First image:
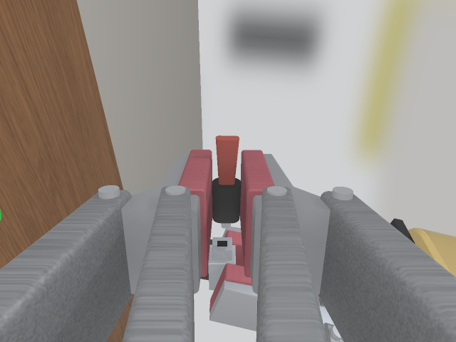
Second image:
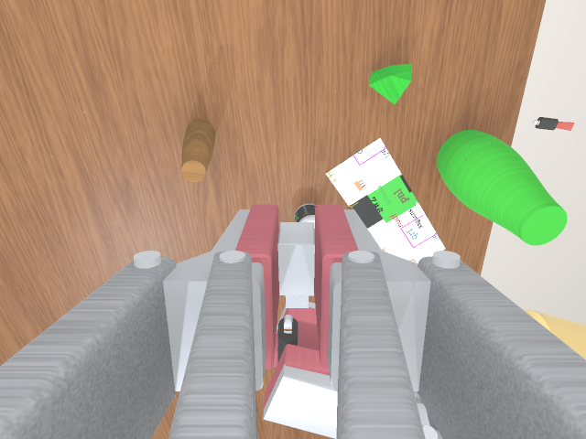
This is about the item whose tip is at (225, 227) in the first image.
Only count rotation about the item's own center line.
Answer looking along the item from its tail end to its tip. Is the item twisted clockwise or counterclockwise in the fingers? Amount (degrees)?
0.0°
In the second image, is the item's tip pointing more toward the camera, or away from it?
toward
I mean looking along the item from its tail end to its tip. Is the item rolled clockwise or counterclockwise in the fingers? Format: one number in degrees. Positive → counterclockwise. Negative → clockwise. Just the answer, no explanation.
0.0
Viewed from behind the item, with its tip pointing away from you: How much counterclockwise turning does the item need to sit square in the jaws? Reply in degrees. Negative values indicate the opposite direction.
0.0
